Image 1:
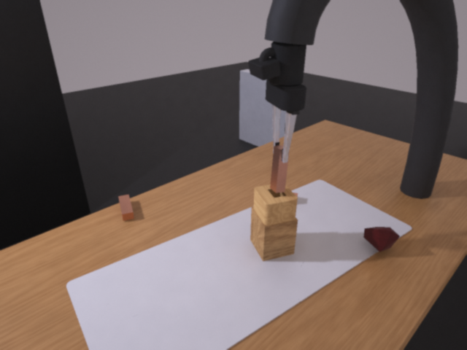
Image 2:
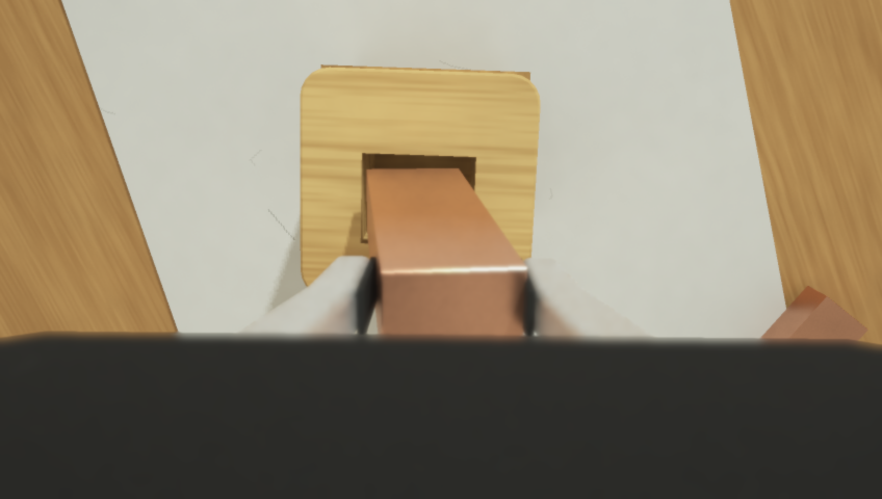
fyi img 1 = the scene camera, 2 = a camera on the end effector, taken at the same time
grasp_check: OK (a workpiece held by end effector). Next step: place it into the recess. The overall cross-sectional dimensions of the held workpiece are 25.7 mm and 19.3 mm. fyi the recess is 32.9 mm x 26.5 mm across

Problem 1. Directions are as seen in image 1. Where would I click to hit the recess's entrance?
(277, 192)

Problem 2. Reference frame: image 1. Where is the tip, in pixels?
(277, 190)

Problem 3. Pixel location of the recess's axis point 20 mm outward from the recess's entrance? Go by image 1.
(277, 183)

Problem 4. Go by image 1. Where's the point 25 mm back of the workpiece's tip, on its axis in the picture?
(278, 178)

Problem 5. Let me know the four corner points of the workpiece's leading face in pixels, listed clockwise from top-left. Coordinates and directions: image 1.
(269, 188), (278, 187), (284, 192), (275, 193)

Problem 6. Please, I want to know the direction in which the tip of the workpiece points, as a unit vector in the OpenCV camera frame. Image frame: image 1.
[-0.05, 0.94, 0.33]

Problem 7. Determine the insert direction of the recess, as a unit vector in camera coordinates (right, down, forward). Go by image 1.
[0.00, 0.88, 0.47]

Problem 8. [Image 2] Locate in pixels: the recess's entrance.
(417, 200)

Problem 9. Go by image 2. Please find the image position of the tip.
(412, 202)

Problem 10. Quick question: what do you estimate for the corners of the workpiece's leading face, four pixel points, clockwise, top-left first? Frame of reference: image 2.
(366, 169), (458, 168), (456, 233), (367, 235)

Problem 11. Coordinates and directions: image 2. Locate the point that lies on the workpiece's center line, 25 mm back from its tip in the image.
(421, 226)

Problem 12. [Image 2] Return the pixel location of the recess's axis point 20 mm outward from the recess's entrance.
(414, 211)

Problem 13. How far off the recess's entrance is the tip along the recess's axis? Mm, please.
6.4 mm

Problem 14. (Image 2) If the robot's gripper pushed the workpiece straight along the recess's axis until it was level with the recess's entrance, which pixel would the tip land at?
(413, 198)

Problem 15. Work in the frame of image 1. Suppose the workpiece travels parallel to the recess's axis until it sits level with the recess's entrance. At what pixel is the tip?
(277, 192)

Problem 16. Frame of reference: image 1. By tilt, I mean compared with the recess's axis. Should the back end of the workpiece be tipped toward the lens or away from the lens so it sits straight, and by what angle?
Toward the lens, 9°

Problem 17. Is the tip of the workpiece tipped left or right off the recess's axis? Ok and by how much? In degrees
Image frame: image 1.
Left, 1°

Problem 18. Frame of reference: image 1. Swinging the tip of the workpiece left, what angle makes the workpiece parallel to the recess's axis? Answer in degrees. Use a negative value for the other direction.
-1

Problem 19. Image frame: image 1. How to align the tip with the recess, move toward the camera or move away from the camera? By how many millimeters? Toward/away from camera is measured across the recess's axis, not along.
Away, 1.3 mm

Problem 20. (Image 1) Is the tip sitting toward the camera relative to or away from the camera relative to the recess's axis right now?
Toward

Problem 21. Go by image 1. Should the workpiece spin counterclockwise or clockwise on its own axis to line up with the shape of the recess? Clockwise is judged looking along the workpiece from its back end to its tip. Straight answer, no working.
Clockwise

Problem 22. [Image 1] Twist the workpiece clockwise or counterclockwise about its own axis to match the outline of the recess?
Clockwise
